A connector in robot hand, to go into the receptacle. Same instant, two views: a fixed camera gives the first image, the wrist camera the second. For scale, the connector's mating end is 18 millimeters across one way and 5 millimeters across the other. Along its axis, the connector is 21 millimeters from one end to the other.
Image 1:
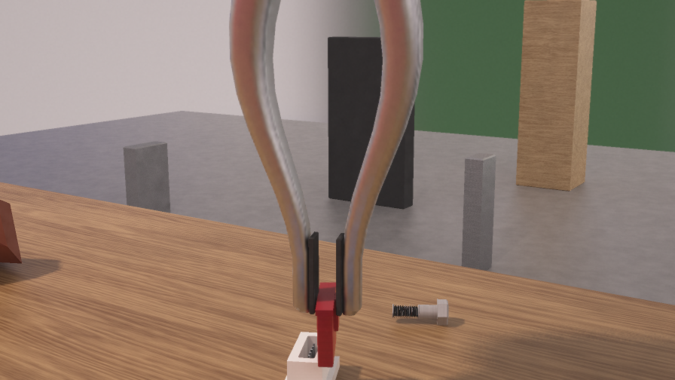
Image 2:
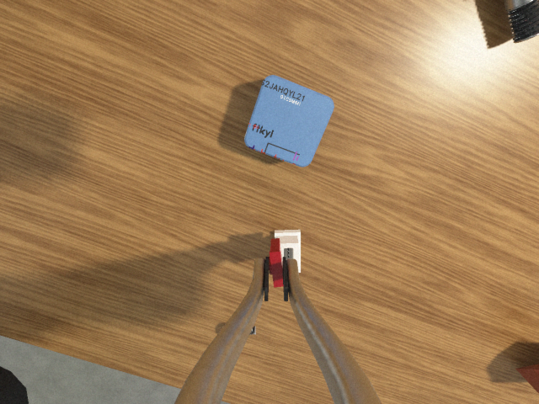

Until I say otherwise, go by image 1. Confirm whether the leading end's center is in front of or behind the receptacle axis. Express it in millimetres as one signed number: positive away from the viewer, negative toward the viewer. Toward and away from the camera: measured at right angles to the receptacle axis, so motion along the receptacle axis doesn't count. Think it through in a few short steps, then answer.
Image 1: leading end at [327, 353], receptacle at [311, 346]
Image 2: leading end at [277, 252], receptacle at [288, 261]
Let g be the gap along the axis, d the offset away from image 1's camera, and s the offset to the right in image 1
s ≈ 5.5 mm
In image 1 it looks -2.1 mm out along the axis: 0.92 g + 0.4 d = -2.1
In image 2 it looks -5.7 mm out along the axis: 0.54 g + 0.84 d + 0.09 s = -5.7
Solving: g = 1.3 mm, d = -8.2 mm
Final answer: -8.2

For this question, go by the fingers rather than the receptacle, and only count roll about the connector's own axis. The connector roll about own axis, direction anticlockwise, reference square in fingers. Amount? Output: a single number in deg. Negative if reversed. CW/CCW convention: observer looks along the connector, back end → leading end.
7

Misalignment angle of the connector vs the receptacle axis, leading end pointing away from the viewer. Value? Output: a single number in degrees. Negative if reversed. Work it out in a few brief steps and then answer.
If it were straight, the connector would be seen about 66° from end-on
It's seen about 59° from end-on
Its back end leans 66 - 59 = 7° toward the viewer, so its leading end points away from the viewer
Final answer: 7

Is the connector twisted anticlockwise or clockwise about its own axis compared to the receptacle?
anticlockwise
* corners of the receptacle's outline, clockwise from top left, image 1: [307, 335], [323, 336], [314, 358], [297, 357]
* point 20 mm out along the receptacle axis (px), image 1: [310, 291]
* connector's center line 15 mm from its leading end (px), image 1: [326, 312]
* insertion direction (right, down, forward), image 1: [0.00, 0.98, 0.21]
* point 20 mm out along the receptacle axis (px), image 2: [290, 282]
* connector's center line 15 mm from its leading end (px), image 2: [277, 264]
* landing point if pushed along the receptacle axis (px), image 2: [276, 251]
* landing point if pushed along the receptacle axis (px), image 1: [327, 356]

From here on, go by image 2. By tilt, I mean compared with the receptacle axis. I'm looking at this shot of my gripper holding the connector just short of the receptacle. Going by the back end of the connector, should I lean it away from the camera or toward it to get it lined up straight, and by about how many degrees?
Away from the camera, 7°
